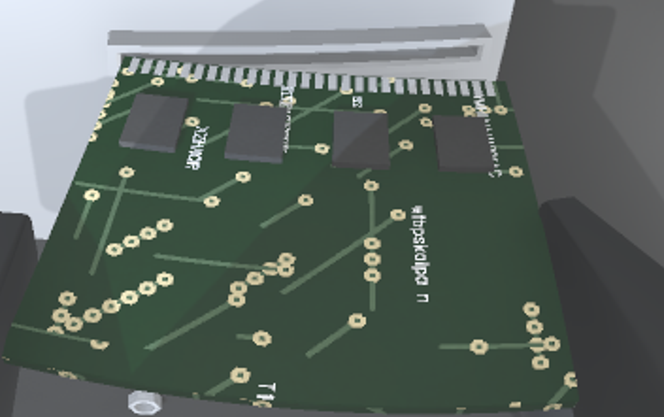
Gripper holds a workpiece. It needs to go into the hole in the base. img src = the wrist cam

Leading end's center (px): (315, 76)
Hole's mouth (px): (306, 61)
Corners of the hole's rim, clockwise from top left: (123, 56), (476, 48), (474, 58), (124, 66)
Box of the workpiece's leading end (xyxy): [130, 55, 499, 88]
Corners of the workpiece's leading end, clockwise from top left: (130, 55), (499, 80), (497, 88), (131, 64)
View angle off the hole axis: 36°
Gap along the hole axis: 0.0071 m
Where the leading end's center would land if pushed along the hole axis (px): (308, 50)
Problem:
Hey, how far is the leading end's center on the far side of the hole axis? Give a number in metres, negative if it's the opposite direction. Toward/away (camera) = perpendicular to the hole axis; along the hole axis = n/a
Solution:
-0.0019
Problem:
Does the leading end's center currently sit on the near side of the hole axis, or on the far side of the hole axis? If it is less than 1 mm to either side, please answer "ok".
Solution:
Near side
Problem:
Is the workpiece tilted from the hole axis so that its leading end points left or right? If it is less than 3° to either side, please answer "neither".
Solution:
Right
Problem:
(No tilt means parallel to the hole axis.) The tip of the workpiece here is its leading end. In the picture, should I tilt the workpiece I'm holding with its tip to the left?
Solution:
Yes
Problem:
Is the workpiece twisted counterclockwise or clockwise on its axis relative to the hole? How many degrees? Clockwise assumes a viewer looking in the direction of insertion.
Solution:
Counterclockwise, 1°
